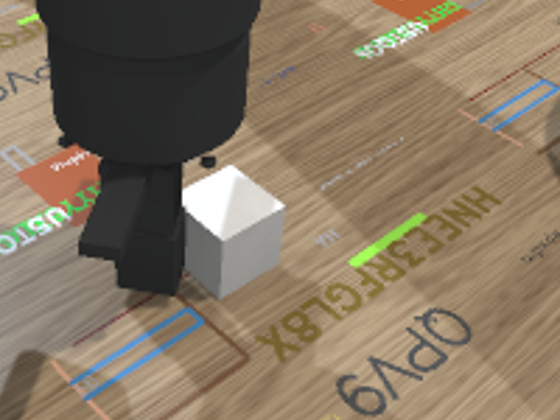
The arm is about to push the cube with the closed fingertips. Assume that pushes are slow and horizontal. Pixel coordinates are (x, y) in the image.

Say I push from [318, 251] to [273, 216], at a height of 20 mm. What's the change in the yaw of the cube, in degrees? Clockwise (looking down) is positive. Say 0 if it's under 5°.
-37
